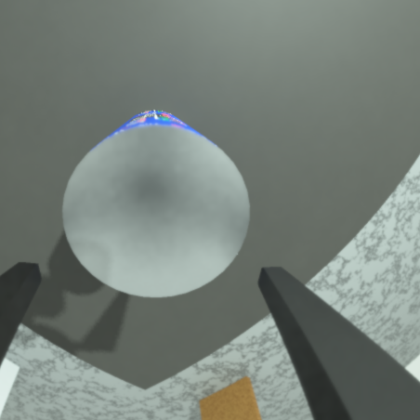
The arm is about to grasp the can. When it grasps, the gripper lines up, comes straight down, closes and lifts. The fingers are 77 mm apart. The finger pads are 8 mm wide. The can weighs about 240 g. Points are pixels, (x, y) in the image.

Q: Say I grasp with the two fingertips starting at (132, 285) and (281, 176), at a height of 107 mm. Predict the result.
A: It slips out as the fingers close.
